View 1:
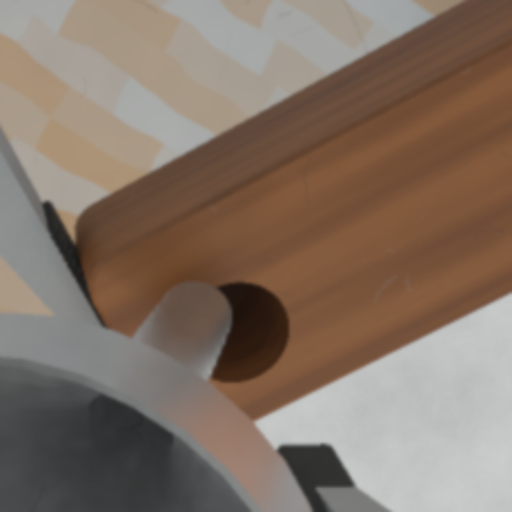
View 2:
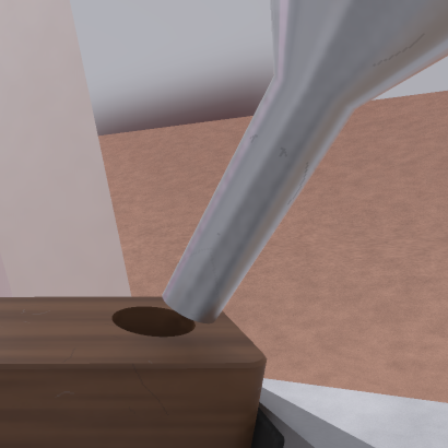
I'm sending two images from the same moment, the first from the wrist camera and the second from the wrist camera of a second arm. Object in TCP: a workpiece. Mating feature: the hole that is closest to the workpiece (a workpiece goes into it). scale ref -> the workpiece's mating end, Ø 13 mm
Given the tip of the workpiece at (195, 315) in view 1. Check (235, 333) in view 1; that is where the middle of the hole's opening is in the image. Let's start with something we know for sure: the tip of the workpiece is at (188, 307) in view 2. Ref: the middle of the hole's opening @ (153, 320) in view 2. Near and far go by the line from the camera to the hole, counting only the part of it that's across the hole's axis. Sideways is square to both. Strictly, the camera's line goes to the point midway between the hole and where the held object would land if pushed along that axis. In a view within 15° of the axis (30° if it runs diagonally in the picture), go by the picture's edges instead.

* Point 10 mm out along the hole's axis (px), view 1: (249, 357)
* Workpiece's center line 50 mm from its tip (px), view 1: (103, 471)
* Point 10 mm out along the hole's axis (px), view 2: (158, 272)
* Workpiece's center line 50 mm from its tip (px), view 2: (353, 25)
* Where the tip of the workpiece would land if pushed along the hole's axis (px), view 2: (184, 336)
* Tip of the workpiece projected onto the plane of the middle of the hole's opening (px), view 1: (188, 302)
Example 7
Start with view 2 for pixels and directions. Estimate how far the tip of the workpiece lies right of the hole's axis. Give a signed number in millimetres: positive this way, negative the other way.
6
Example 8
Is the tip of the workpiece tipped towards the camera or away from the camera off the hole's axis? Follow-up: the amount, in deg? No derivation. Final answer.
Away, 2°
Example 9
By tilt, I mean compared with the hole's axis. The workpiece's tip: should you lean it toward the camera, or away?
toward
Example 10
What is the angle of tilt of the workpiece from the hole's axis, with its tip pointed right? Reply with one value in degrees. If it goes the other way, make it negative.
-21
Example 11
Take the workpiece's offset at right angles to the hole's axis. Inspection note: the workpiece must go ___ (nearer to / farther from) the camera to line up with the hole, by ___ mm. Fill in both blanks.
Farther from, 6 mm
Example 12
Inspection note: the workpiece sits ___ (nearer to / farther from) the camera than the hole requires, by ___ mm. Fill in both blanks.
Nearer to, 6 mm
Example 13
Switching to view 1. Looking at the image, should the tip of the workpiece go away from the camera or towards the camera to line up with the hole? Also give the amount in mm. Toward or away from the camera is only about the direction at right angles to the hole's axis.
Away, 8 mm
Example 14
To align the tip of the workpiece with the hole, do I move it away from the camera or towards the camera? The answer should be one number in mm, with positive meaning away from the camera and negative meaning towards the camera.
8
